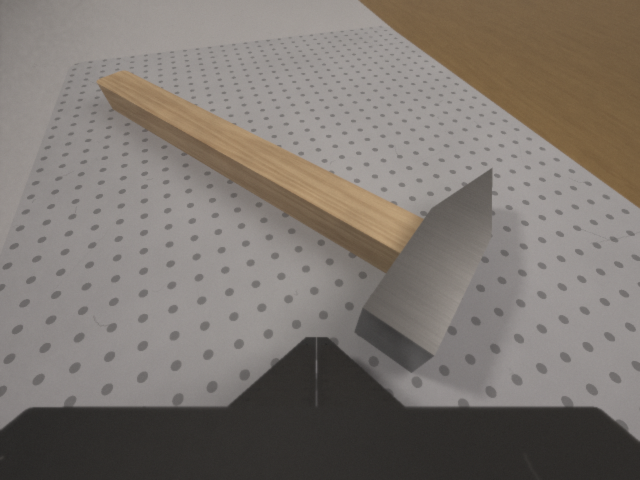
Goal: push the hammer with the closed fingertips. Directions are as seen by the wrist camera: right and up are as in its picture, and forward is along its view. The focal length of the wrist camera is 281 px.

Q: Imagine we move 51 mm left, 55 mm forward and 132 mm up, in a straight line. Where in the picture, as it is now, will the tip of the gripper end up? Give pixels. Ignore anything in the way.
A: (229, 76)

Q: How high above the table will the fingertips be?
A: 44 mm

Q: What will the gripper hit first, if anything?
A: Nothing

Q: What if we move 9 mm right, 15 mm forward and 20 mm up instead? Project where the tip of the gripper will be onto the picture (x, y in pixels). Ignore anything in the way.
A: (337, 283)

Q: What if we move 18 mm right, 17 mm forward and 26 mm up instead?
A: (359, 267)
